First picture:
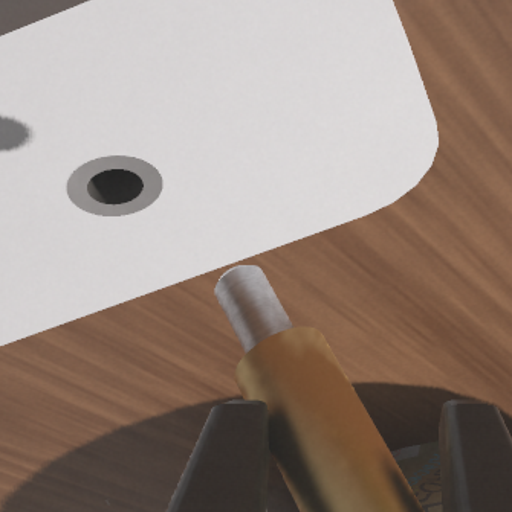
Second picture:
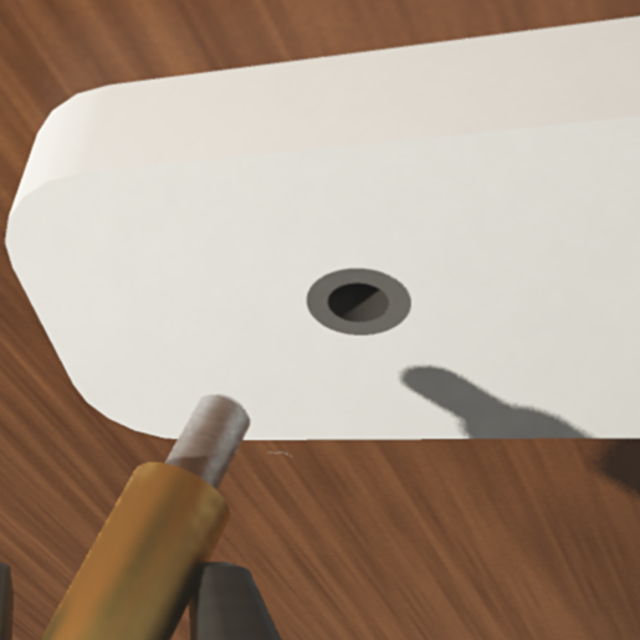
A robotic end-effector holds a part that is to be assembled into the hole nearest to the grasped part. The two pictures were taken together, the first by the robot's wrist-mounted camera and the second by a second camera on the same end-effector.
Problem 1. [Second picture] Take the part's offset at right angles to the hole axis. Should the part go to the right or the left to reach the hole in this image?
The right
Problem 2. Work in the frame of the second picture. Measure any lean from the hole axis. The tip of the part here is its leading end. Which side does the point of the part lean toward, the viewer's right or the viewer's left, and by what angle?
The viewer's right, 15°
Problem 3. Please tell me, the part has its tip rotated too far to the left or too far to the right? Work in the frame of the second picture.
Too far to the right.
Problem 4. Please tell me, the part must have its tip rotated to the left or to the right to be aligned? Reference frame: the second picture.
To the left.
